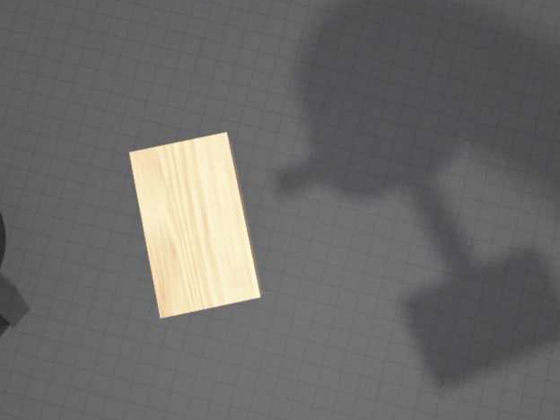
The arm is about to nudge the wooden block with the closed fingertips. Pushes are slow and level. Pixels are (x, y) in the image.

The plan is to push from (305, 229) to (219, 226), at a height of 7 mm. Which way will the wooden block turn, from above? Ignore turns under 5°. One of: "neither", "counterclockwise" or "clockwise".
neither
